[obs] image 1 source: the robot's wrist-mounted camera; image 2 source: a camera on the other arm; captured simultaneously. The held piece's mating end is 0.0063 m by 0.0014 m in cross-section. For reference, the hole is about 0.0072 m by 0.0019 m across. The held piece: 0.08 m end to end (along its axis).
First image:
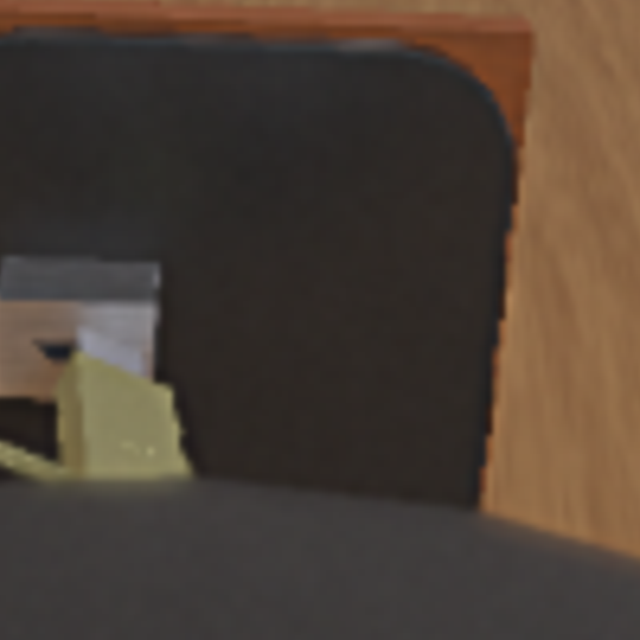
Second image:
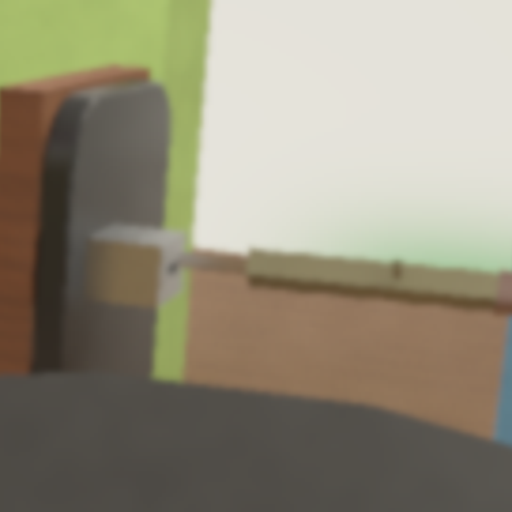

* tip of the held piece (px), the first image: [107, 345]
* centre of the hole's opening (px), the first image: [73, 351]
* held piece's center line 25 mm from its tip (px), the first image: [122, 455]
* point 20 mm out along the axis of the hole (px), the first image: [57, 437]
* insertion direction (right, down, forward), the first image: [0.01, -0.42, 0.91]
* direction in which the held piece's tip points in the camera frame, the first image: [-0.09, -0.42, 0.90]
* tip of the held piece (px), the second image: [180, 260]
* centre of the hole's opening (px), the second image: [172, 269]
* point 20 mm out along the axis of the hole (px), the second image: [297, 284]
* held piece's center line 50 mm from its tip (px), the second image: [499, 292]
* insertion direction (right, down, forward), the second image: [-0.96, -0.13, 0.26]
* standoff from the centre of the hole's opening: 0.4 mm
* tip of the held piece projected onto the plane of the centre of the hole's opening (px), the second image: [177, 260]
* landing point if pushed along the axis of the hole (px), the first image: [107, 343]

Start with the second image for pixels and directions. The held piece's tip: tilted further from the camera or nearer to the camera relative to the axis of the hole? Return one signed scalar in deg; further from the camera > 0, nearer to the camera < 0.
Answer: -5

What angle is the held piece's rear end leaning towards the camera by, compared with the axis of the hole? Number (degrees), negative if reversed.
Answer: -5

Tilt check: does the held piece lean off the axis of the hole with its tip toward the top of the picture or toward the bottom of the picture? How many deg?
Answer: down, 1°

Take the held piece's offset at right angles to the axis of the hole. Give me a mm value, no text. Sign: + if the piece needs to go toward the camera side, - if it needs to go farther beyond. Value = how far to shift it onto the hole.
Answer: 2.9

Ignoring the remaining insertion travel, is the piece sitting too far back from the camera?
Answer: Yes.

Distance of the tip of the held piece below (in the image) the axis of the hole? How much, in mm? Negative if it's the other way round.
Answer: -1.5

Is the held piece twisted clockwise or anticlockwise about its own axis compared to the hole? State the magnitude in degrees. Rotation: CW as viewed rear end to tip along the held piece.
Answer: clockwise, 24°

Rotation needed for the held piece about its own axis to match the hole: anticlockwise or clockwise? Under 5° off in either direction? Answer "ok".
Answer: anticlockwise
